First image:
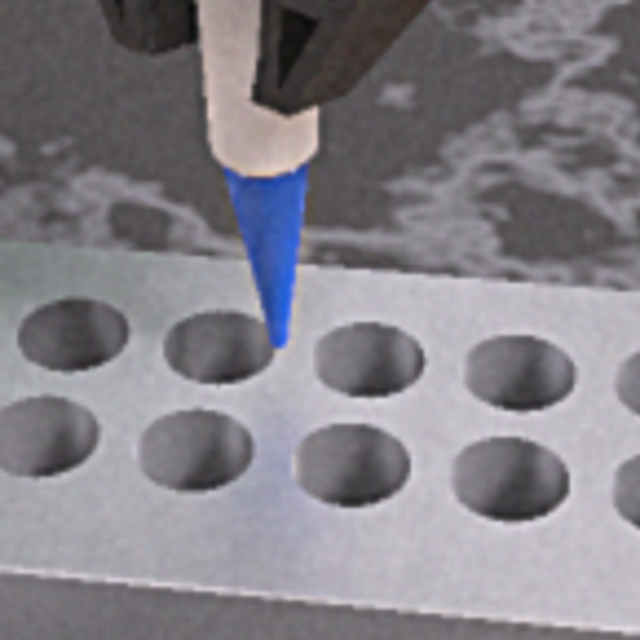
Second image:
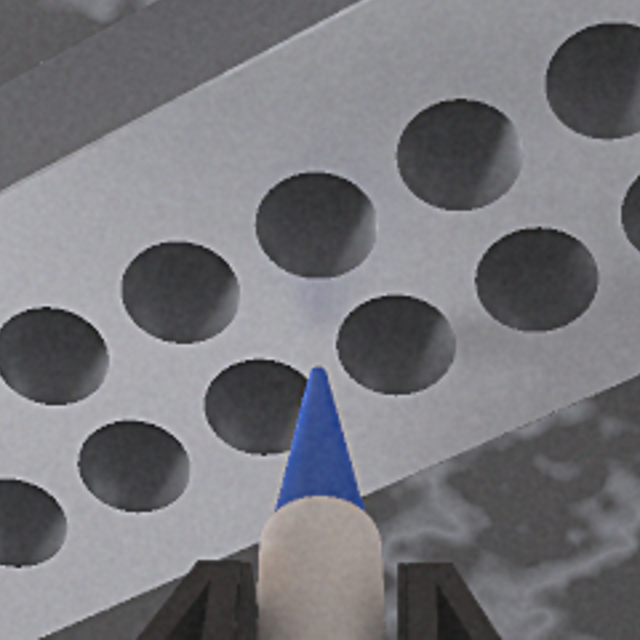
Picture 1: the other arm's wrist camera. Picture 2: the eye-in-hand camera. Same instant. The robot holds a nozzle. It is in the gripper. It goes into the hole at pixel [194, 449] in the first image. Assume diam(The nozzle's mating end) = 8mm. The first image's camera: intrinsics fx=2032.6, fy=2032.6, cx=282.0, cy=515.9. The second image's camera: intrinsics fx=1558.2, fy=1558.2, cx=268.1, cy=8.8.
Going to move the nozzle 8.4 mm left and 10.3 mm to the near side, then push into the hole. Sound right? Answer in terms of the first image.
Not yet. Tilt the nozzle's tail end 2.5° right, pivoting on its tip. Then make that move, and slide it straight in.
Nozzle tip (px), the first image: [279, 342]
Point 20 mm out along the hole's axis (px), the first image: [185, 285]
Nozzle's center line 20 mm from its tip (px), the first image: [267, 173]
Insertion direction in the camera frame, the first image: [0.01, 0.69, 0.72]
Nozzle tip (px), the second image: [318, 373]
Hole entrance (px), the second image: [316, 226]
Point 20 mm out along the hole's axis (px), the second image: [309, 354]
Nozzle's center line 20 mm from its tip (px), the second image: [319, 517]
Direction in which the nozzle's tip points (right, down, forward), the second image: [0.02, -0.36, 0.93]
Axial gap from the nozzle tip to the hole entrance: 4.1 mm
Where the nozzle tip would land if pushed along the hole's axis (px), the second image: [319, 348]
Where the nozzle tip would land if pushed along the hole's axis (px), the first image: [279, 374]

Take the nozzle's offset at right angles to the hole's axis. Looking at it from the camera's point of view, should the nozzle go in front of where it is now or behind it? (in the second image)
front
